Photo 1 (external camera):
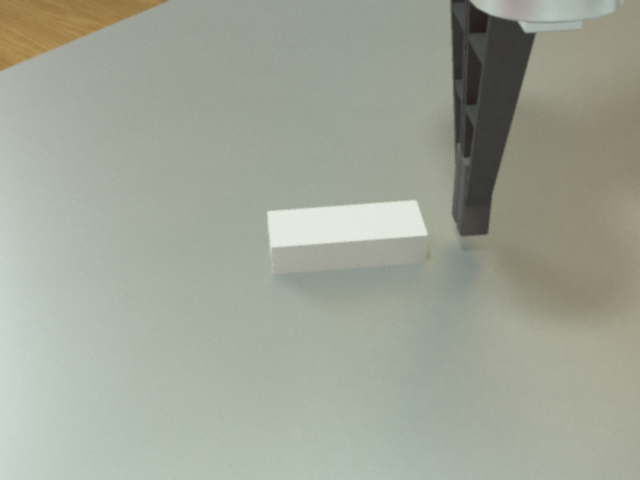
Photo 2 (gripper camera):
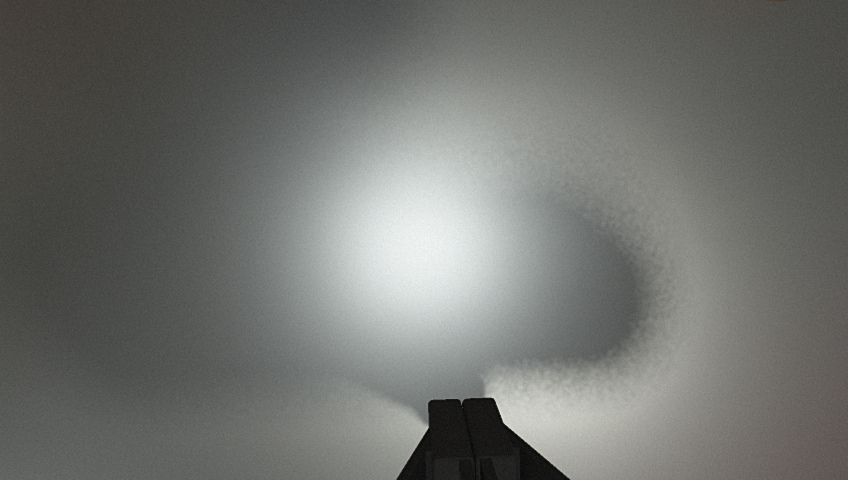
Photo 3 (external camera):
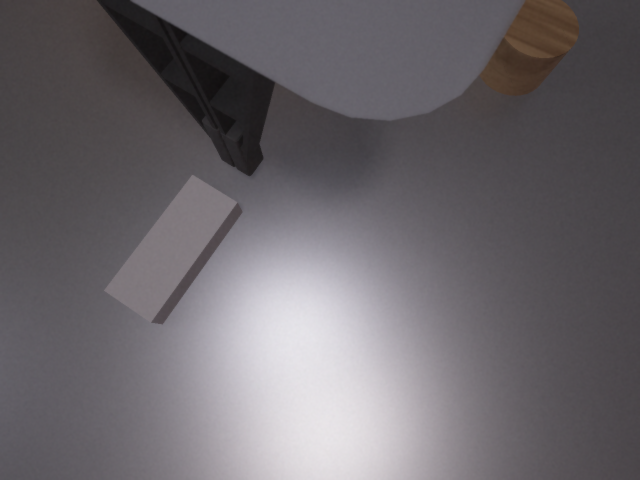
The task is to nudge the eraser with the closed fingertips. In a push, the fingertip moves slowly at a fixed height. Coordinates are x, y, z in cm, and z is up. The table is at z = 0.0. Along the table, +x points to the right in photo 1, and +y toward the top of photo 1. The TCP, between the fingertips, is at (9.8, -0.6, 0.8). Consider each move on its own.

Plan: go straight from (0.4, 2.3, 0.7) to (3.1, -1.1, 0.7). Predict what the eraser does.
It slides, and turns counterclockwise by about 30° (seen from above).

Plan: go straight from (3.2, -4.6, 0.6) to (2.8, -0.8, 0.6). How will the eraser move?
It slides, and turns clockwise by about 40° (seen from above).

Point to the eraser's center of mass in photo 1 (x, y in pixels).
(346, 236)

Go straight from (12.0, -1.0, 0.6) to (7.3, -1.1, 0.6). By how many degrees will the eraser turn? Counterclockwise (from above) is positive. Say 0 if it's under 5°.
0

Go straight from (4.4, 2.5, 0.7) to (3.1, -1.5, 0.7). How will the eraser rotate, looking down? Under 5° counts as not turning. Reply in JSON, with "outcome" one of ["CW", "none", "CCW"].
{"outcome": "CCW"}

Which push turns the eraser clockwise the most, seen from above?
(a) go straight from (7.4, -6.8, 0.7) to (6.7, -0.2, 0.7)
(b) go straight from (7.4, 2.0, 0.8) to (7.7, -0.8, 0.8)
(b)
